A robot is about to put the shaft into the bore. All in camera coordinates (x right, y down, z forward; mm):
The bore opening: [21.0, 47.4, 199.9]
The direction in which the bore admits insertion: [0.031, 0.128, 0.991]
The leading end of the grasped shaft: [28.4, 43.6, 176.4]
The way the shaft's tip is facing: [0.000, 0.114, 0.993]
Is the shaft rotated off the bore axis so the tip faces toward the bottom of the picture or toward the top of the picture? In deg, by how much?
Up, 1 degree

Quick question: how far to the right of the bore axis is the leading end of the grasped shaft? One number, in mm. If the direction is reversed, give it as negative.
8.1

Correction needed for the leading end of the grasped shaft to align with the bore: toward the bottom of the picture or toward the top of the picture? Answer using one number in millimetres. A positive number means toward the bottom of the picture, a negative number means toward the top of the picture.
0.7

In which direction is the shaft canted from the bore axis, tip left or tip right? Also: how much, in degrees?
Left, 2 degrees
